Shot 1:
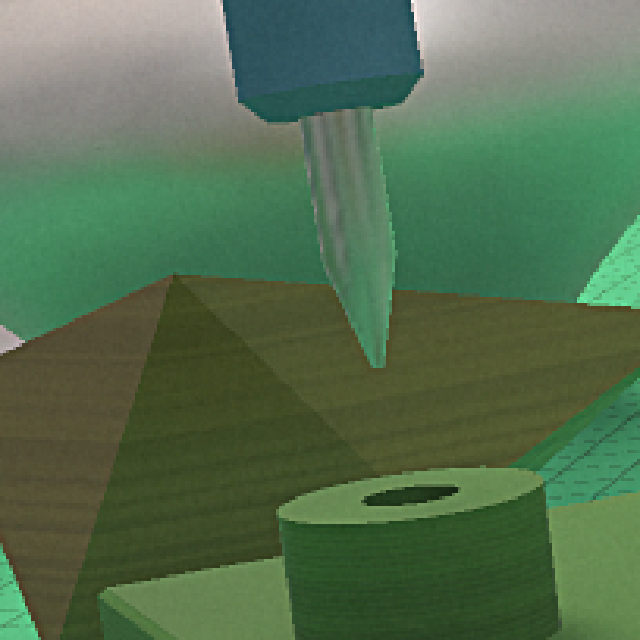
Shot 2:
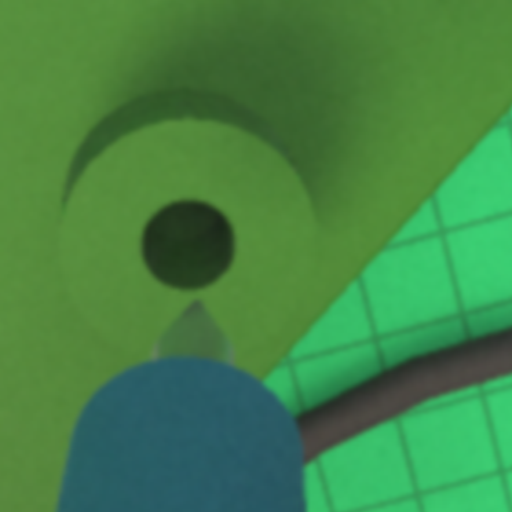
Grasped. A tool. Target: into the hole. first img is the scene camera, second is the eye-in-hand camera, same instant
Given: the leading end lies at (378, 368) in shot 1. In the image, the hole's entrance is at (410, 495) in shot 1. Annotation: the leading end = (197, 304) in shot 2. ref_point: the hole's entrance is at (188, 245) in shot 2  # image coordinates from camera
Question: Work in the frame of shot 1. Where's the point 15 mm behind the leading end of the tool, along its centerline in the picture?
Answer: (347, 183)
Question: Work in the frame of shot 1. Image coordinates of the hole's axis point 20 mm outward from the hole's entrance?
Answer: (379, 250)
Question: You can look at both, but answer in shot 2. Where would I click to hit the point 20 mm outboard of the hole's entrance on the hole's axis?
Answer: (202, 331)
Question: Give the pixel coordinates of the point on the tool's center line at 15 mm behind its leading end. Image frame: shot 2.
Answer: (190, 401)
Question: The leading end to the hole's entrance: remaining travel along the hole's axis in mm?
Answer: 10.5 mm
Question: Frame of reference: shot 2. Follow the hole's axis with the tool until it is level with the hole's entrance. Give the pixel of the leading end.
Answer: (190, 262)
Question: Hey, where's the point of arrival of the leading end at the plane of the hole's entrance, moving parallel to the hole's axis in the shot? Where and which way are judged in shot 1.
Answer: (394, 495)
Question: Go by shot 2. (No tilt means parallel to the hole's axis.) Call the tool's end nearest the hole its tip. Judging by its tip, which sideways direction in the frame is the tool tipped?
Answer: Right
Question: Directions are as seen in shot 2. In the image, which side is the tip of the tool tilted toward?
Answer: Right
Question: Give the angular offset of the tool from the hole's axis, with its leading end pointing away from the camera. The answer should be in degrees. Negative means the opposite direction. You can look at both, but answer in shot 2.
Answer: -5
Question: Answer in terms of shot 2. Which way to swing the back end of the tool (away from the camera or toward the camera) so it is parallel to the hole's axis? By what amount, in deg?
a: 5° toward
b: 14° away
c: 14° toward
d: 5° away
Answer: a
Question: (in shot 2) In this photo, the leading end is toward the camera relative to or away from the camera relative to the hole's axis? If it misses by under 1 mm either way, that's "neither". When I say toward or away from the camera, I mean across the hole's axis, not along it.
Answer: away
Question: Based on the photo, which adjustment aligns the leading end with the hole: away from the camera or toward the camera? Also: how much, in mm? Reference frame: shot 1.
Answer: 0.7 mm toward
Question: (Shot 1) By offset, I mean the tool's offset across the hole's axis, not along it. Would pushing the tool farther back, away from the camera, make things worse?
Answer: Yes
